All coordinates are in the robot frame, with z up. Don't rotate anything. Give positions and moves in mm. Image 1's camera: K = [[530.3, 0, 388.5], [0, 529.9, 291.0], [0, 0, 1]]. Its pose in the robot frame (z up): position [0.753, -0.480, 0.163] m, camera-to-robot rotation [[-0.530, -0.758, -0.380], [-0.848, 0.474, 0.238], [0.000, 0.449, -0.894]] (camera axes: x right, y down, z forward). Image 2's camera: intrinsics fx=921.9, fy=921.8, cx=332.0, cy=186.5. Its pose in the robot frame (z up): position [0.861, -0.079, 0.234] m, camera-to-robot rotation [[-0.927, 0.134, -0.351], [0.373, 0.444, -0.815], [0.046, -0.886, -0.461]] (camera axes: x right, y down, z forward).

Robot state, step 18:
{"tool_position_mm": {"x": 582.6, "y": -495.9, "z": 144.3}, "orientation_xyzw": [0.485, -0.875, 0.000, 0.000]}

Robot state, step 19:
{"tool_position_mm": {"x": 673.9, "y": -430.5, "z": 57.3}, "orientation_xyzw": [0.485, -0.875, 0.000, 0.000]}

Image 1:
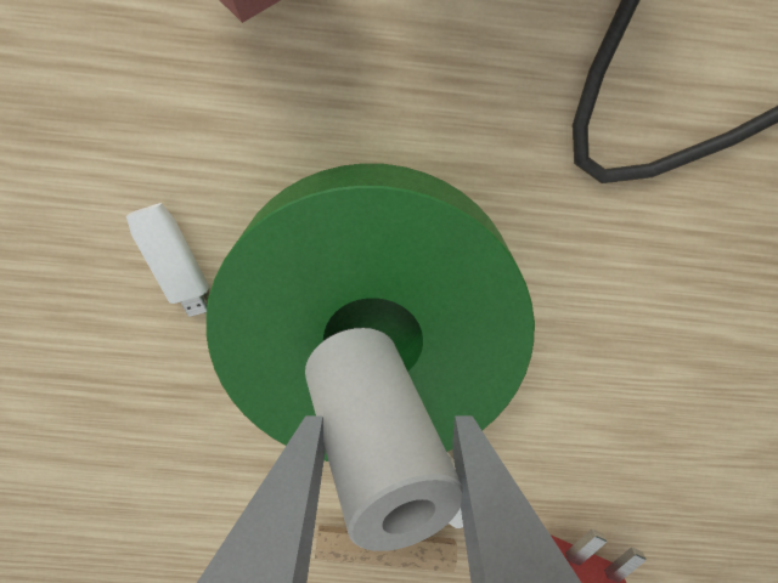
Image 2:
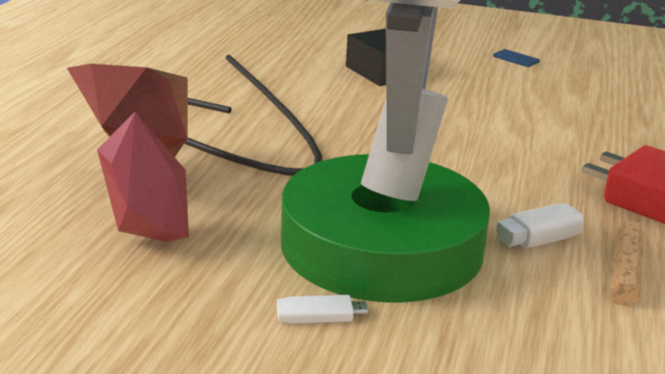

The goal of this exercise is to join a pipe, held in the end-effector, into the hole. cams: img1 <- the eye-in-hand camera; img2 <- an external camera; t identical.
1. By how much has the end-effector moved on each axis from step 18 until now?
{"x": 91.3, "y": 65.4, "z": -87.0}
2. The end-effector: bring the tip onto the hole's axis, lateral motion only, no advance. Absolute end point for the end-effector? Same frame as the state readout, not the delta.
{"x": 673.5, "y": -437.5, "z": 57.3}
